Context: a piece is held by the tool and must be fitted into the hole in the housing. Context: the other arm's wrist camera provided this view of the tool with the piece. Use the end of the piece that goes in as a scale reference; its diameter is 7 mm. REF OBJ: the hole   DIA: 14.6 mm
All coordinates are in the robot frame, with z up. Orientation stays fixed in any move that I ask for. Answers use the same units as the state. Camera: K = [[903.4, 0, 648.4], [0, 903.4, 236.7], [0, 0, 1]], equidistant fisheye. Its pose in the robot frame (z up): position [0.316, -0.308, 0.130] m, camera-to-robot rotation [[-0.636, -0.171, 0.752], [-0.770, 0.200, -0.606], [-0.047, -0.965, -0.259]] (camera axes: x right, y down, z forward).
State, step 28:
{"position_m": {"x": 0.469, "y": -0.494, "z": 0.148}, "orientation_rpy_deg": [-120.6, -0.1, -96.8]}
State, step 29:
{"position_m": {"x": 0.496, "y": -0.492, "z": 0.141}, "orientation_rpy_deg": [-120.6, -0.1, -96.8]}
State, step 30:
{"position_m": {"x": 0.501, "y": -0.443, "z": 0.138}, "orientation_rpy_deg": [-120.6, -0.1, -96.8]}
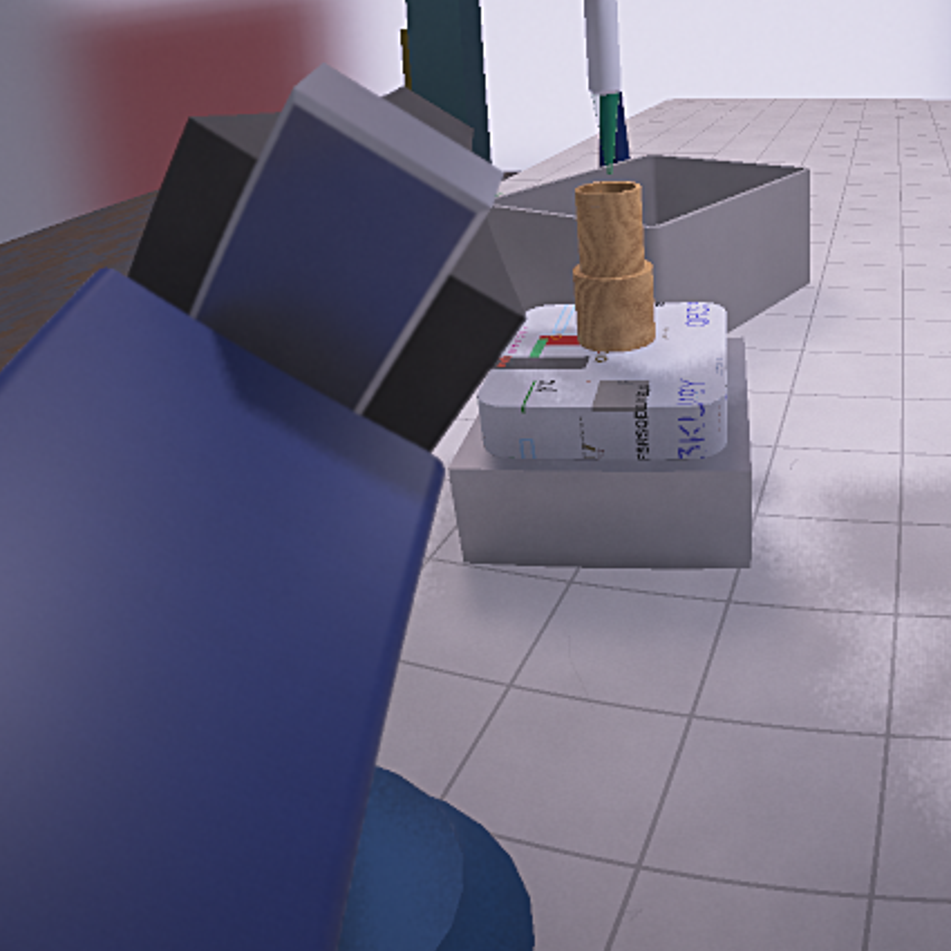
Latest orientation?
[-120.6, -0.1, -96.8]
